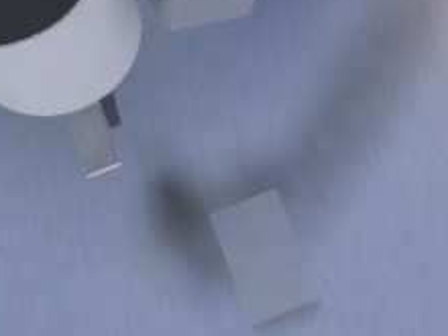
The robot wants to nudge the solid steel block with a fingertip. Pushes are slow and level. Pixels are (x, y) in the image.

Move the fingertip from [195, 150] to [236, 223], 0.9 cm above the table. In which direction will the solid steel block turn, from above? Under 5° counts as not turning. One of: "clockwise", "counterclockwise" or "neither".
neither
